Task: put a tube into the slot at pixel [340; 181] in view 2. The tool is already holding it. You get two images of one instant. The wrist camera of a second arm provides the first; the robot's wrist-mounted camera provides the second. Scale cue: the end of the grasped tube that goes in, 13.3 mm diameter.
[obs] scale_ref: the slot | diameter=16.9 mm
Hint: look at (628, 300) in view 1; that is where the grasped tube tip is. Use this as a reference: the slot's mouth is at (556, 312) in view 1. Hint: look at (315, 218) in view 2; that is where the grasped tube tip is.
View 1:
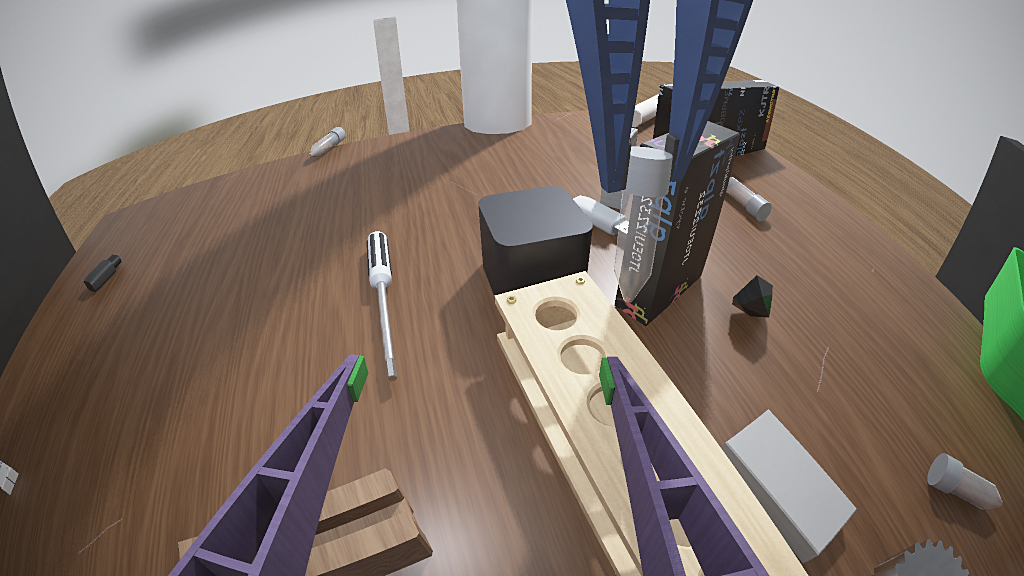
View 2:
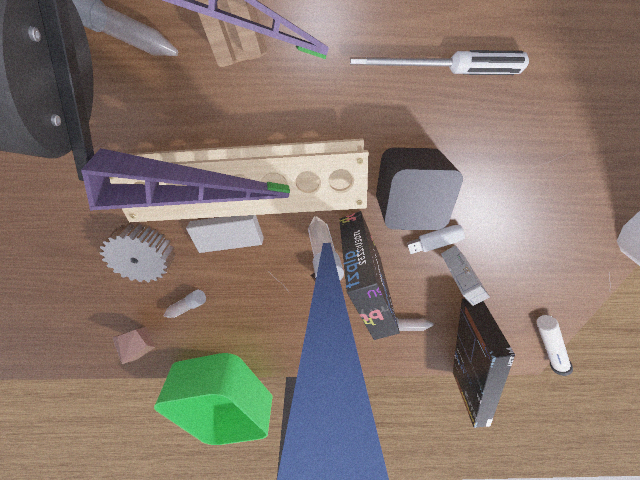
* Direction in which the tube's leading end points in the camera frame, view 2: [-0.18, -0.64, 0.75]
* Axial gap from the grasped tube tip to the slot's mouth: 16 mm
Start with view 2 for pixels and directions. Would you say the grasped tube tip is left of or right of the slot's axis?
Left
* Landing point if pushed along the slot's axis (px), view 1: (621, 331)
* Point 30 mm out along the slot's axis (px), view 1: (560, 252)
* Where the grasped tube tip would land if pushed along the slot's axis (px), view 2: (315, 206)
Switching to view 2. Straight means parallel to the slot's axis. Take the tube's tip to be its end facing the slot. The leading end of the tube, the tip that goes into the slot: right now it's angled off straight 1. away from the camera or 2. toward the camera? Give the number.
2
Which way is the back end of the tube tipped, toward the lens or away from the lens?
Away from the lens
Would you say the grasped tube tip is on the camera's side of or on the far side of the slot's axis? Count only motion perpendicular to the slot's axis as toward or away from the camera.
Far side
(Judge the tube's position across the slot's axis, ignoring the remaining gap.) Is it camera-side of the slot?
No.
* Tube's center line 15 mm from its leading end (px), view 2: (318, 231)
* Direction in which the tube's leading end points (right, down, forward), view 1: [0.01, 0.86, 0.52]
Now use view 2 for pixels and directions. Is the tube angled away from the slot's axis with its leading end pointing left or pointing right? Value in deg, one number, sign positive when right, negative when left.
-9
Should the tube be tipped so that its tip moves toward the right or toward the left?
Its tip should move toward the right.
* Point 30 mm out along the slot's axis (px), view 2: (343, 202)
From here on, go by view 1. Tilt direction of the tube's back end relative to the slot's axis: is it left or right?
Left
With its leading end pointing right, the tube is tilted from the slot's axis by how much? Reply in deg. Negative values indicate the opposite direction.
+2
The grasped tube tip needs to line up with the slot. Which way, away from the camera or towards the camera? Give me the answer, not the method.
Away
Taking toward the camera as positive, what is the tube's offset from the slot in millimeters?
5 mm
